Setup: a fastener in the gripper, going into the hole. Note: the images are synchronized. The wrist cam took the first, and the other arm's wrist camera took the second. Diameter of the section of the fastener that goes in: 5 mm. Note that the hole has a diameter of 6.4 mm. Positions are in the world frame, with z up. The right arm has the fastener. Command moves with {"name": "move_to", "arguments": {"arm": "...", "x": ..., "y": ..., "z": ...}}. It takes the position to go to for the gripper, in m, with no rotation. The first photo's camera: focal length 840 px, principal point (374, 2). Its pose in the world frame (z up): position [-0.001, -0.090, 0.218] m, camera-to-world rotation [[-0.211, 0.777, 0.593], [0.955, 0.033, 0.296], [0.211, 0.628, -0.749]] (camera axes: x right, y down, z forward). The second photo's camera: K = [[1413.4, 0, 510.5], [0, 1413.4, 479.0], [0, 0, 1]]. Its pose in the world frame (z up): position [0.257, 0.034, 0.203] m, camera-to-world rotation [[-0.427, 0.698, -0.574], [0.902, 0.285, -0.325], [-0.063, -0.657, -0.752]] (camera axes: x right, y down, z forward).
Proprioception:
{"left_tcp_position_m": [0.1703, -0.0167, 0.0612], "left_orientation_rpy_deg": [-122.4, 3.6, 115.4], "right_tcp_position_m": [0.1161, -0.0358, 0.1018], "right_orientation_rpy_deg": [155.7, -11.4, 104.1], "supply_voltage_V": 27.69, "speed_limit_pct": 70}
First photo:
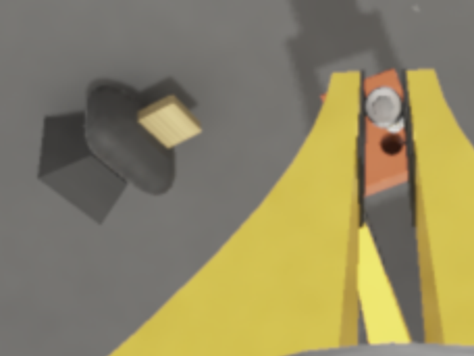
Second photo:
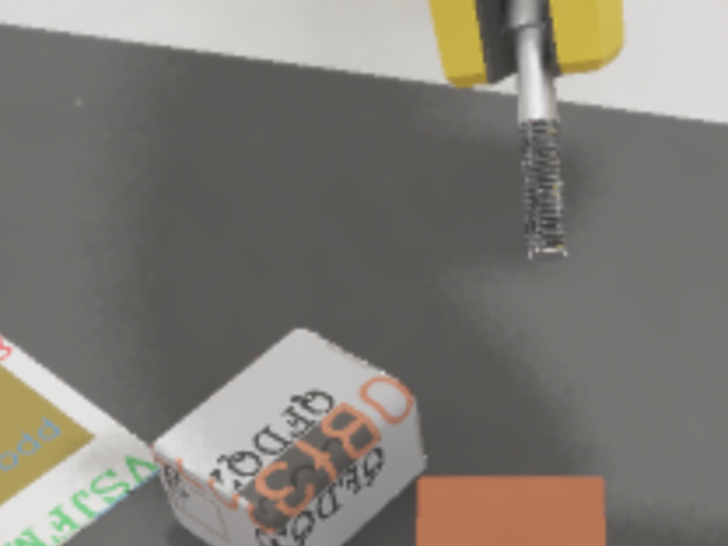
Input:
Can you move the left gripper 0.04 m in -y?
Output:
{"name": "move_to", "arguments": {"arm": "left", "x": 0.1703, "y": -0.0567, "z": 0.0612}}
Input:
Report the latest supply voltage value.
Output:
27.69 V
